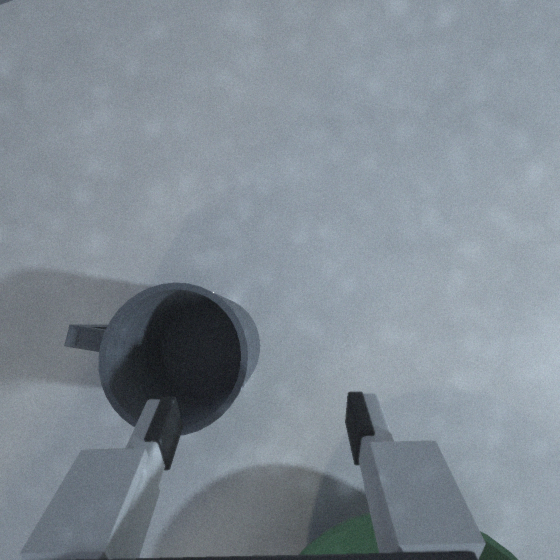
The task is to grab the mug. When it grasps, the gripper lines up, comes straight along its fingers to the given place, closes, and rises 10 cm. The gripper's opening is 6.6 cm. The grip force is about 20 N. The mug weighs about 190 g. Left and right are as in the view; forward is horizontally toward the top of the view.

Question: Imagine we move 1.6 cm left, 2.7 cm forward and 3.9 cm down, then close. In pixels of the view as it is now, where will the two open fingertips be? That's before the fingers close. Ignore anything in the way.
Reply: [176, 338] and [300, 334]

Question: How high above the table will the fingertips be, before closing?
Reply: 6.9 cm

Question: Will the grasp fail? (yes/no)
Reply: no

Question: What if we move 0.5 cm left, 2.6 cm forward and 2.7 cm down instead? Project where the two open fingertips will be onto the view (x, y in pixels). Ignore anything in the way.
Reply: [189, 342] and [323, 338]

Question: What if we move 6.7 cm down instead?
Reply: [216, 381] and [325, 378]

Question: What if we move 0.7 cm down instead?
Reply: [185, 406] and [342, 402]

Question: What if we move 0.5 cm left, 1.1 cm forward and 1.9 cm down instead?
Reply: [182, 376] and [325, 372]

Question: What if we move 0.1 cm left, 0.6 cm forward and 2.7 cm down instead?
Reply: [196, 384] and [332, 380]

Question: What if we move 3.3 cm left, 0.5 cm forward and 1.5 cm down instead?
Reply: [117, 391] and [264, 387]

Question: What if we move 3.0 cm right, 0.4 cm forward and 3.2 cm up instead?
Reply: [245, 428] and [467, 422]
